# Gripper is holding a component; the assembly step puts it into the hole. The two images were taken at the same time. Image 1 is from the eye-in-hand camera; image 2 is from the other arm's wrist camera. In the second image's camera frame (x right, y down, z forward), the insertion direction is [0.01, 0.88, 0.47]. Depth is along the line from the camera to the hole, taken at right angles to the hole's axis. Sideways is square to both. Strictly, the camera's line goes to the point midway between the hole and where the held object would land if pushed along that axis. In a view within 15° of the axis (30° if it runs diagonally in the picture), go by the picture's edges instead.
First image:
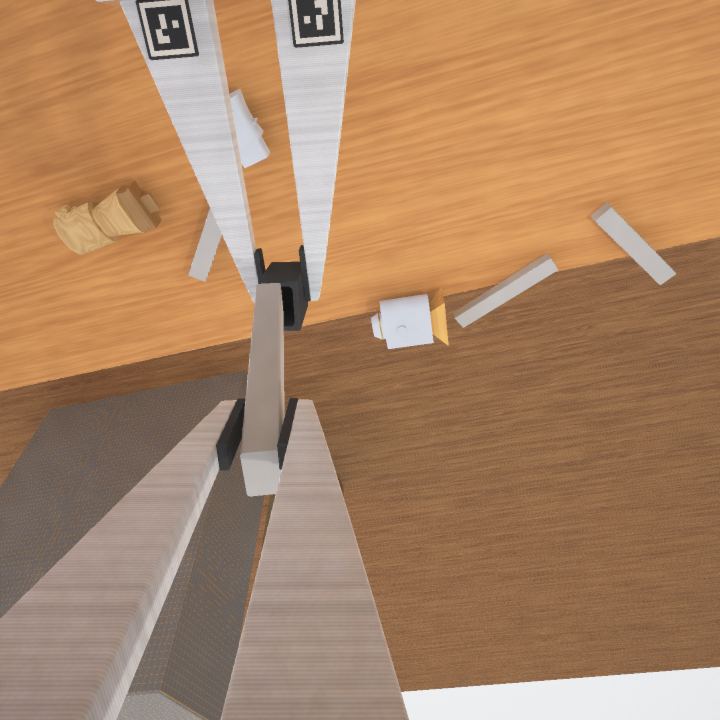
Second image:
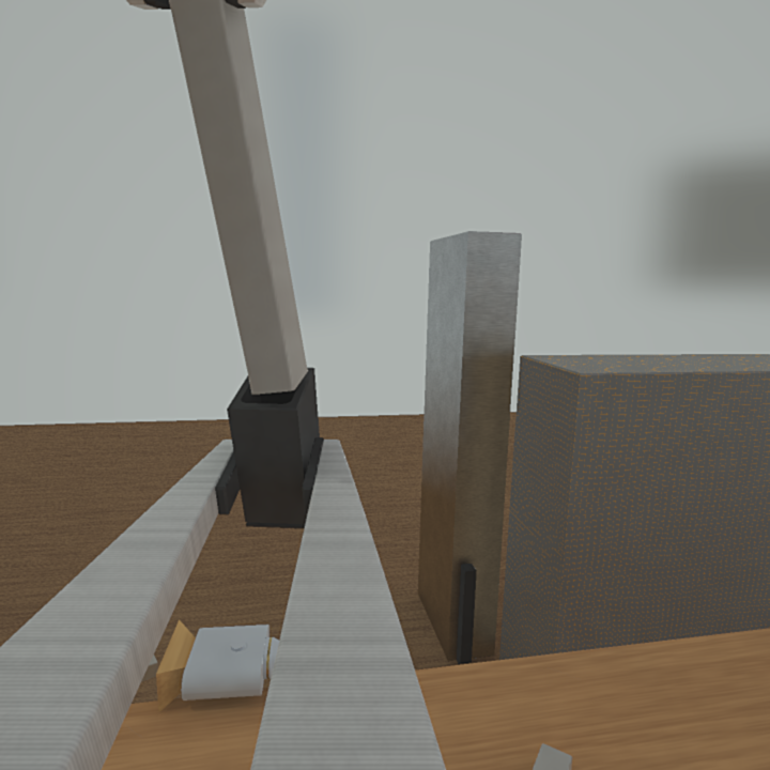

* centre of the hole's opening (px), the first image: (279, 306)
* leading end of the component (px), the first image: (270, 300)
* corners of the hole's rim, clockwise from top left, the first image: (263, 286), (292, 286), (295, 326), (266, 326)
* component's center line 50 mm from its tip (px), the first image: (267, 373)
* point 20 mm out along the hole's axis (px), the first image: (271, 324)
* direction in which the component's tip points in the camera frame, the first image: [-0.13, -0.55, 0.83]
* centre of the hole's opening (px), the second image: (273, 385)
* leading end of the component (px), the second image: (281, 381)
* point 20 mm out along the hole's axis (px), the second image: (264, 302)
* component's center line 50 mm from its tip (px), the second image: (234, 137)
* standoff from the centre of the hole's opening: 3 mm
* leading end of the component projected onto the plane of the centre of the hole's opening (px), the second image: (282, 393)
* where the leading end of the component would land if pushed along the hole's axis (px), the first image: (271, 298)

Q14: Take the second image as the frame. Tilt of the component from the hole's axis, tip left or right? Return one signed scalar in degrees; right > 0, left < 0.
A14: 4

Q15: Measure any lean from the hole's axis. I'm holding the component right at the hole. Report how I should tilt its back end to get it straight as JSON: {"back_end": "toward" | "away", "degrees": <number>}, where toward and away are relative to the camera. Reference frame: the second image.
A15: {"back_end": "toward", "degrees": 11}

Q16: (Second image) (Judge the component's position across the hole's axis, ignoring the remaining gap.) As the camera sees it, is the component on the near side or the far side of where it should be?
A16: the near side

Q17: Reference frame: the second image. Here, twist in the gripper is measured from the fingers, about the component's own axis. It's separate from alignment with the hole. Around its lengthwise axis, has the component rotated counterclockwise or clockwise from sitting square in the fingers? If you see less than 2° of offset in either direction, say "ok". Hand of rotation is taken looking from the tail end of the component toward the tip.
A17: ok

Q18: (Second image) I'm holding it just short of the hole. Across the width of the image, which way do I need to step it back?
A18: To the left.
